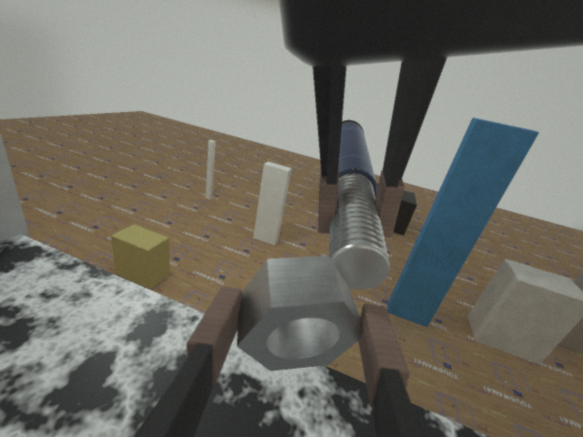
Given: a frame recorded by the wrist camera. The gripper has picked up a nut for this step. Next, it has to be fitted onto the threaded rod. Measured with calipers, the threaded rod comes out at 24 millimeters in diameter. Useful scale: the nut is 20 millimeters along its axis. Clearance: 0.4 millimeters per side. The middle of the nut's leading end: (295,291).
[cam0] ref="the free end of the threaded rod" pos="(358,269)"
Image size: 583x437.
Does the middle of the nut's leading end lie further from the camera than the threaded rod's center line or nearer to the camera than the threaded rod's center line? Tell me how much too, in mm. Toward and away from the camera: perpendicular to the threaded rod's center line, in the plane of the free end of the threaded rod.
further, 9 mm
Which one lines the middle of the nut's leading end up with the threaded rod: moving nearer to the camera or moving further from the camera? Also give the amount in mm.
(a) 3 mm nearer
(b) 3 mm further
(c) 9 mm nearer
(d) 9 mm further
c
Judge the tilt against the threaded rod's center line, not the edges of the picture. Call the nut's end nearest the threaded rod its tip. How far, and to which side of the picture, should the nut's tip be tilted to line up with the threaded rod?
15° to the right
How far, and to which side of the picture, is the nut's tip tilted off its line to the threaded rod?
15° to the left
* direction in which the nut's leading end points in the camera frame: [-0.12, -0.59, 0.80]
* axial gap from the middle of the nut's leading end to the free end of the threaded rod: 6 mm
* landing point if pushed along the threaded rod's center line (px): (297,280)
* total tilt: 15°
